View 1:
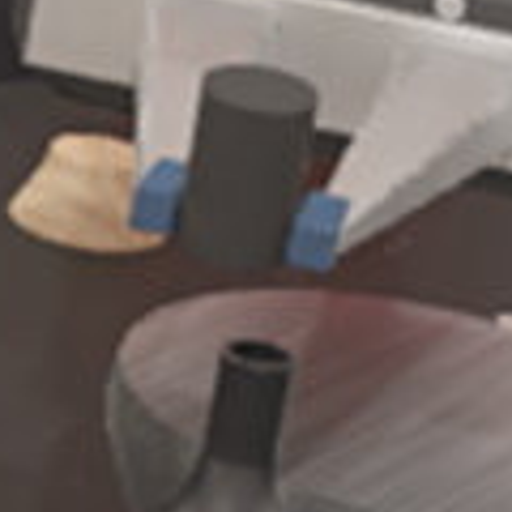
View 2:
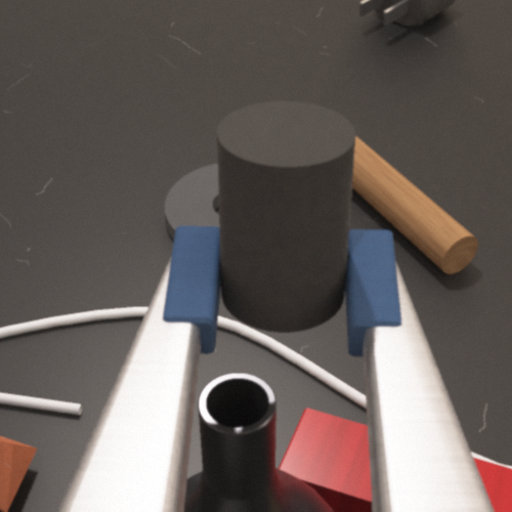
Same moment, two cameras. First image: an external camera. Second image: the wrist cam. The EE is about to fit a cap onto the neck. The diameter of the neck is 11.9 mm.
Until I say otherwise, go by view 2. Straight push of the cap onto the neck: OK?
No. Swing the cap's top 5° toward the viewer, pivoting on its lower end. Move the cap 6.7 mm to the left and 5.1 mm toward the viewer. Then slide it straight on.
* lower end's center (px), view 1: (232, 246)
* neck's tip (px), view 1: (259, 352)
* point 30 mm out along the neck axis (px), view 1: (295, 170)
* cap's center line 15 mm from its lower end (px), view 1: (248, 156)
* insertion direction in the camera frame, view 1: [-0.14, 0.92, 0.37]
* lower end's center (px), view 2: (282, 293)
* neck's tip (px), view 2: (237, 402)
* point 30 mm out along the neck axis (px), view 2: (233, 253)
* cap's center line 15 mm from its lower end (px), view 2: (284, 206)
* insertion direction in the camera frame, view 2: [-0.03, 0.77, 0.64]
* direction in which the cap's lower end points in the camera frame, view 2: [-0.03, 0.82, 0.57]
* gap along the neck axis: 17.7 mm
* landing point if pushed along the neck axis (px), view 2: (281, 376)
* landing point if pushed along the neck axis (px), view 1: (211, 354)
